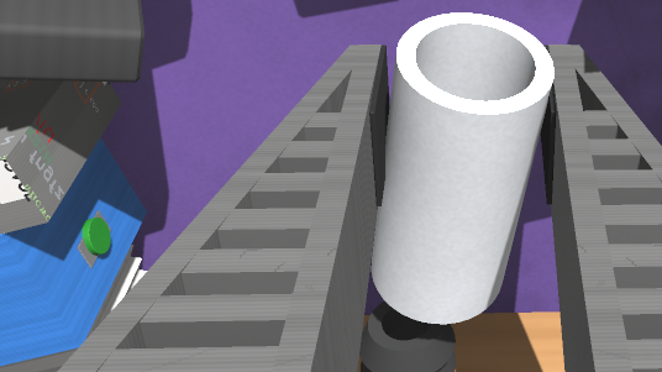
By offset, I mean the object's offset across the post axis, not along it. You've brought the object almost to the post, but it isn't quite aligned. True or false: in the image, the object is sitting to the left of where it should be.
False

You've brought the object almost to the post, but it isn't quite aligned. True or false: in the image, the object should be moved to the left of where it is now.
True

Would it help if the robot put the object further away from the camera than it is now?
No

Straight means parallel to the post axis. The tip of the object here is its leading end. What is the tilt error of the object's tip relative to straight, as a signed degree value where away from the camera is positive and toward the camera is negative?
+9°

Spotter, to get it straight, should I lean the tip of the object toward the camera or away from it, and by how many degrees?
Toward the camera, 9°

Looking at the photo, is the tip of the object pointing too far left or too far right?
It's pointing too far left.

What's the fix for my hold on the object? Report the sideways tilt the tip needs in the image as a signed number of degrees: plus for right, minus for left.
8°
